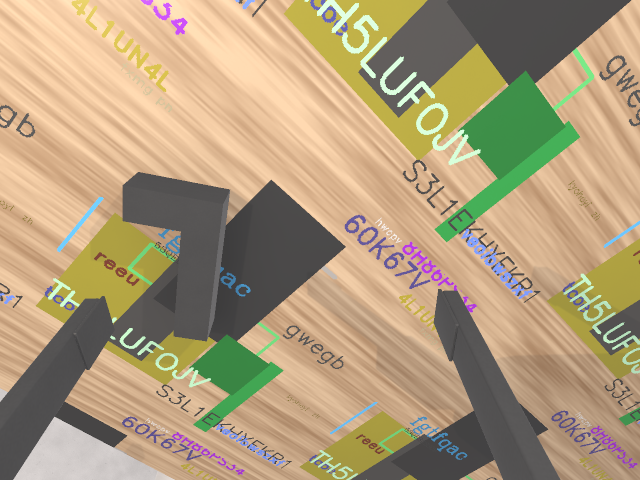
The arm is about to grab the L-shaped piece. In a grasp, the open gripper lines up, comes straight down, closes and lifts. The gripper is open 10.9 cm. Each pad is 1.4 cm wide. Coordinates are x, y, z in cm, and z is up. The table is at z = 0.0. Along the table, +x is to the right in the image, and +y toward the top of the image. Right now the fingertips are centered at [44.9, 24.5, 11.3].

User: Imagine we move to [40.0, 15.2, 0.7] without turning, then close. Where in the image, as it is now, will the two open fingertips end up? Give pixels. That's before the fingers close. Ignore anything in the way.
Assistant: [136, 329] and [301, 325]

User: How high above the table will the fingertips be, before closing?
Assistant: 0.7 cm

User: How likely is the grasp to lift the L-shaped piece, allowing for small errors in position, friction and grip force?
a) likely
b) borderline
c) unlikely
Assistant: b
